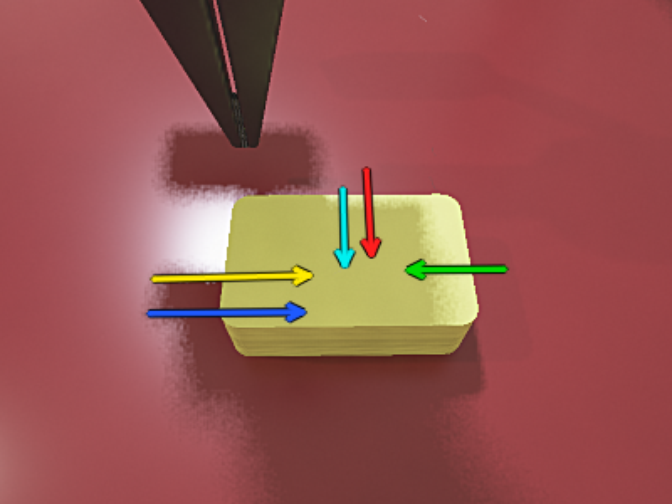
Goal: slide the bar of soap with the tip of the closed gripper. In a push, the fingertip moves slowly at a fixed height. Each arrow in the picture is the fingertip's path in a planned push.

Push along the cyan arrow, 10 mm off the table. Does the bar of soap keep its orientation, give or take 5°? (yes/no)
yes
